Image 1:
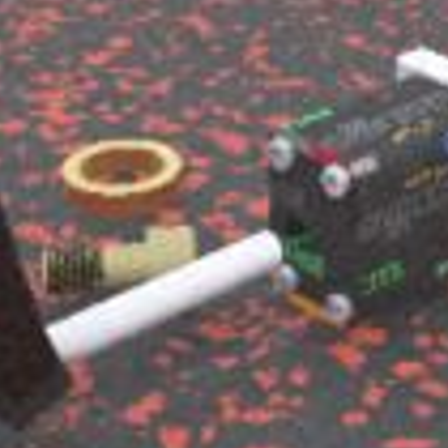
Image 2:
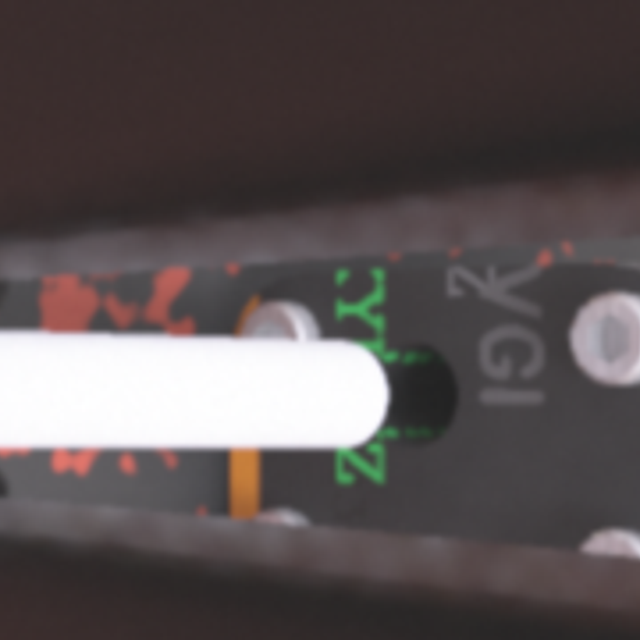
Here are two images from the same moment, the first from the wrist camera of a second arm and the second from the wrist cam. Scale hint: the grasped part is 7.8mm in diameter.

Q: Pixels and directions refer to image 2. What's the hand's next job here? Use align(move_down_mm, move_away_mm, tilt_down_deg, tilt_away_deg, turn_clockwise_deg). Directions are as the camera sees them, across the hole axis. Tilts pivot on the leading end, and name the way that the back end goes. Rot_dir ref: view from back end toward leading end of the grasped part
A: align(0.0, 0.0, 0, 0, 0)

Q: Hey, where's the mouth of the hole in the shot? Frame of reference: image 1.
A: [299, 236]

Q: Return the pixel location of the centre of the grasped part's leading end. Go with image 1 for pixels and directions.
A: [271, 249]

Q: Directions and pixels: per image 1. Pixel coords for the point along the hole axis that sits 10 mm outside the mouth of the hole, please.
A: [262, 253]

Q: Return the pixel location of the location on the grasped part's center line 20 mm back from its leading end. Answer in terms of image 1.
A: [194, 284]

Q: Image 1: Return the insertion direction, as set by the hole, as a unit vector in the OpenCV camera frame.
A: [0.74, -0.39, 0.55]

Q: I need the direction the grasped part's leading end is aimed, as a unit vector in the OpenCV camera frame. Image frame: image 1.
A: [0.74, -0.39, 0.55]

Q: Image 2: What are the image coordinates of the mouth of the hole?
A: [411, 394]

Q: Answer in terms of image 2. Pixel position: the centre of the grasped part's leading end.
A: [344, 394]

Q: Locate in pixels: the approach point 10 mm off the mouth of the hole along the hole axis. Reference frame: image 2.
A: [323, 393]

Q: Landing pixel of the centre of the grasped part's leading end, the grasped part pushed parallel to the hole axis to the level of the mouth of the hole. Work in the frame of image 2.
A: [411, 395]

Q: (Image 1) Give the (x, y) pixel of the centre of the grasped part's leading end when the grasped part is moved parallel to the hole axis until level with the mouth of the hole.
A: [299, 236]
